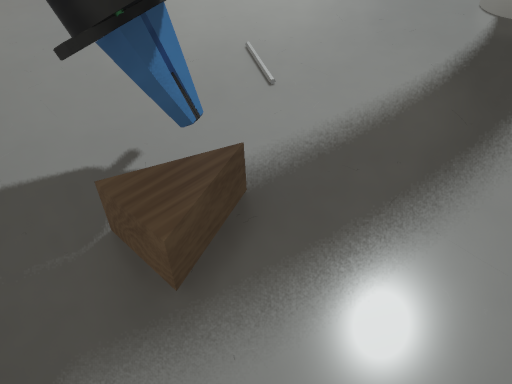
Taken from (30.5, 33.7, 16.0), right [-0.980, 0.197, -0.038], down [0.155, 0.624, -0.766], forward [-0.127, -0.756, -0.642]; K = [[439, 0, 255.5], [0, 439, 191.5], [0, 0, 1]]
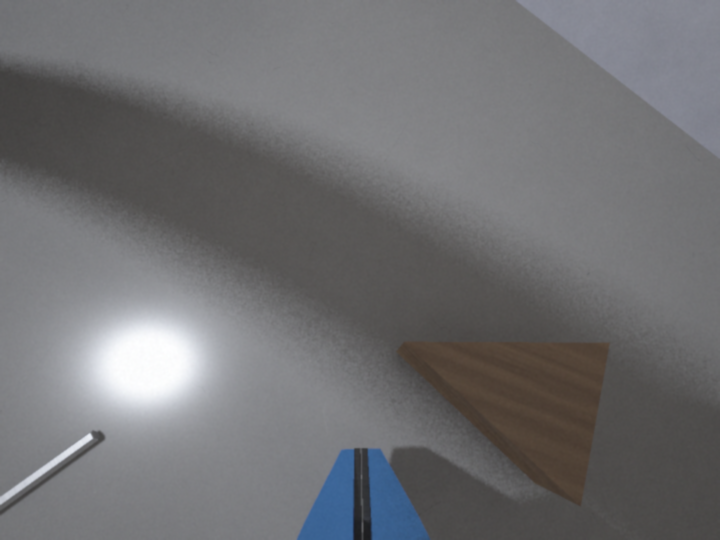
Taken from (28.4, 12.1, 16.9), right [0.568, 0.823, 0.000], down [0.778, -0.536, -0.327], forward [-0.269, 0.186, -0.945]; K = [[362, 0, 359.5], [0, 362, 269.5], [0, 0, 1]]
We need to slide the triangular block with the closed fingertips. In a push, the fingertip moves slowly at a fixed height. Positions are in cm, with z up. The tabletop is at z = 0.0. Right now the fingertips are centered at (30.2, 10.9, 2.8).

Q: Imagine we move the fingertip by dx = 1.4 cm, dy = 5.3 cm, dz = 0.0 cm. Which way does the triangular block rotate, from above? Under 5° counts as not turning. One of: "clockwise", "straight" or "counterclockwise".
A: straight

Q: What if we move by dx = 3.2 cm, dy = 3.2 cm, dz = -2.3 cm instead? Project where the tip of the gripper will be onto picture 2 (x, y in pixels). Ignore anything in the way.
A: (471, 472)

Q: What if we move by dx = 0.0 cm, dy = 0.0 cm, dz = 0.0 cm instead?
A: (360, 458)

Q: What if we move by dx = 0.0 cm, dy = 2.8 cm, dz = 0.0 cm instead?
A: (423, 411)

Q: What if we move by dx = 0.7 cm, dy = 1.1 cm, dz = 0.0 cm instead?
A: (398, 458)
